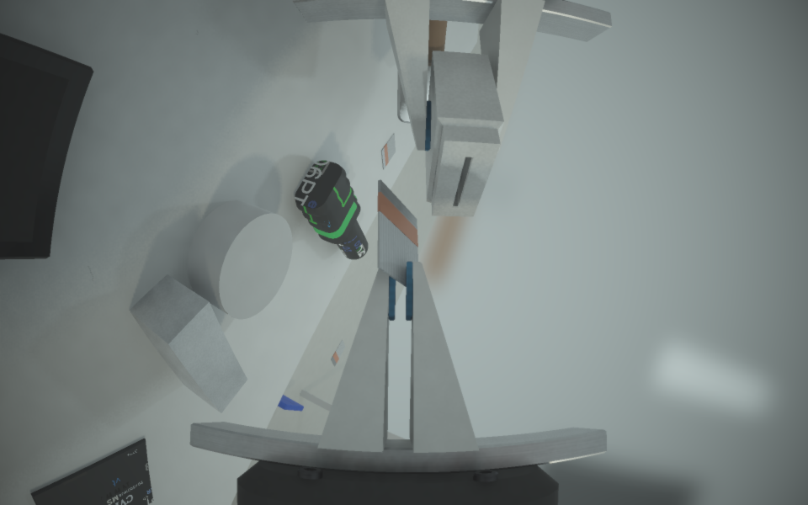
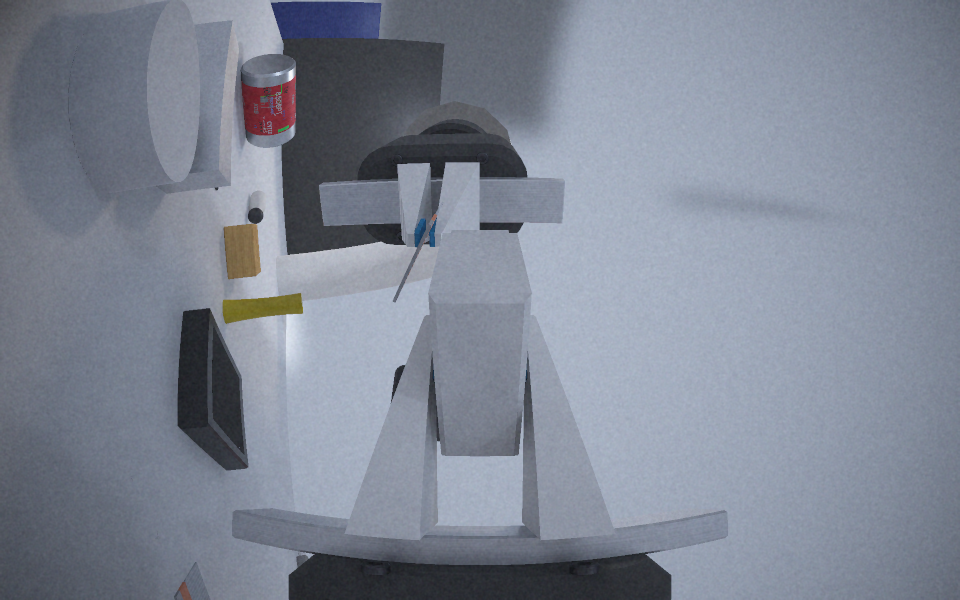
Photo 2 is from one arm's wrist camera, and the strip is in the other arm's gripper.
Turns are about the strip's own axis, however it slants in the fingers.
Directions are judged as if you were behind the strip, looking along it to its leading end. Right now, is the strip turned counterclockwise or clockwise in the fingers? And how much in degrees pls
27° counterclockwise

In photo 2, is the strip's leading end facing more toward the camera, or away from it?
Toward

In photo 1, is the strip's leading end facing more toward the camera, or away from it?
Away
